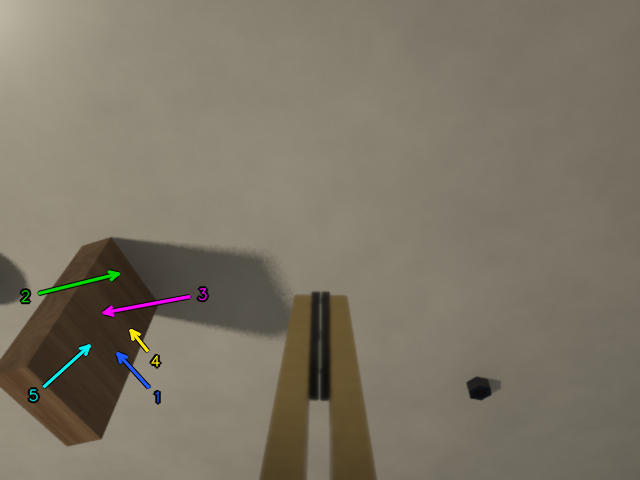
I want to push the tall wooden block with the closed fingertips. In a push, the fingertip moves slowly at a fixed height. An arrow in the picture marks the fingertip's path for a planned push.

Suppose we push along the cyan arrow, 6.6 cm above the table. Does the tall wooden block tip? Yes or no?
Yes

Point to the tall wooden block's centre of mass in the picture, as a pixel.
(90, 332)
